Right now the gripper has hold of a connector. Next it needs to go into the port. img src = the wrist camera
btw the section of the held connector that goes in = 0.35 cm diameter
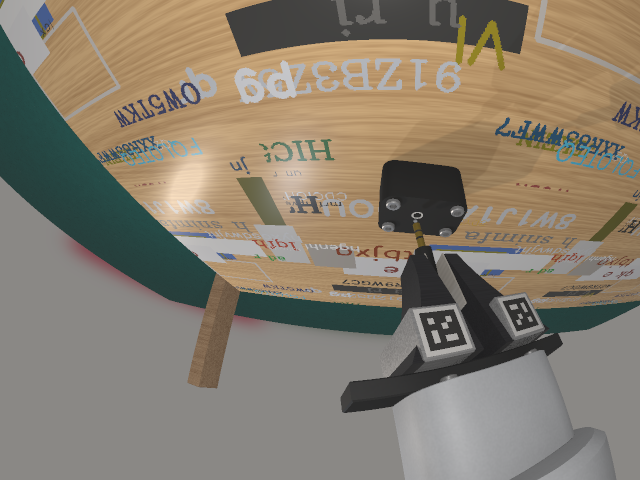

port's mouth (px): (417, 215)
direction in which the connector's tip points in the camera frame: [-0.06, -0.86, 0.51]
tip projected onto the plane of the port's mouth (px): (415, 213)
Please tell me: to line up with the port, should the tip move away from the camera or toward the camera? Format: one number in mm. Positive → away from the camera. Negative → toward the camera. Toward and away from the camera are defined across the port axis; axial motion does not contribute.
1
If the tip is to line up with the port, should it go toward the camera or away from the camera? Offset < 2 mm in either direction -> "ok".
ok
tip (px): (415, 223)
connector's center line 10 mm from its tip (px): (420, 242)
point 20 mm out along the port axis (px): (418, 251)
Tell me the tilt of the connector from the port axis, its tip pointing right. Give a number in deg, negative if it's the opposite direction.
-11.9
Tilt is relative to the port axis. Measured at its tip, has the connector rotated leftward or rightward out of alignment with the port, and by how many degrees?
Leftward, 11.9°
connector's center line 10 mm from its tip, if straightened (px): (416, 242)
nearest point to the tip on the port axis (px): (417, 225)
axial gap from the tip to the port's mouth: 6 mm
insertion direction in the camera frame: [0.15, -0.86, 0.48]
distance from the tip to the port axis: 1 mm
